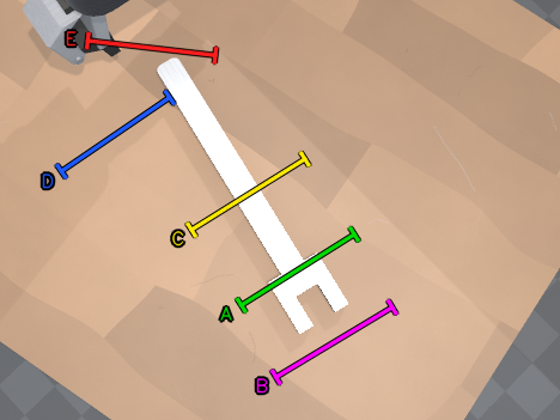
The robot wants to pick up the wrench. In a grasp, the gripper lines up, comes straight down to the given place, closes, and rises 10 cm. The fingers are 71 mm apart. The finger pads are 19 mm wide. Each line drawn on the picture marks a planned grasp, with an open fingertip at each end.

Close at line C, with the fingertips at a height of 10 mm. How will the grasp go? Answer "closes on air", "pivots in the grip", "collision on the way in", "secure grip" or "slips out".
closes on air
